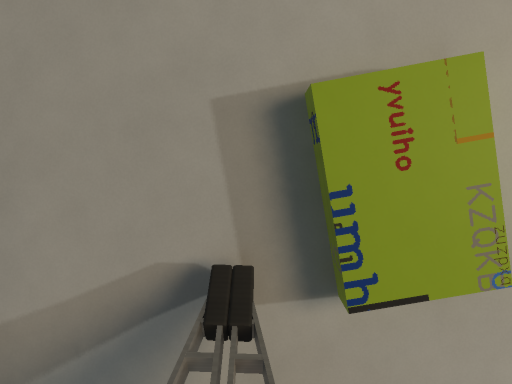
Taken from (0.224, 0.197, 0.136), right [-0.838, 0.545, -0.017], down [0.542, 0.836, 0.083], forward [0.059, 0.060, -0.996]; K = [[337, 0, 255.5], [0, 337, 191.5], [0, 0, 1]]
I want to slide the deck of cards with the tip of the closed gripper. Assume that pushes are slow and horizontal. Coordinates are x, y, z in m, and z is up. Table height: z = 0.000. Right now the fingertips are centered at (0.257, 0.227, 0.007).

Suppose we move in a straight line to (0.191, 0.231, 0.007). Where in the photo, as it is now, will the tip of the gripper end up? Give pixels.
(382, 190)

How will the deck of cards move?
It slides along with almost no turn.
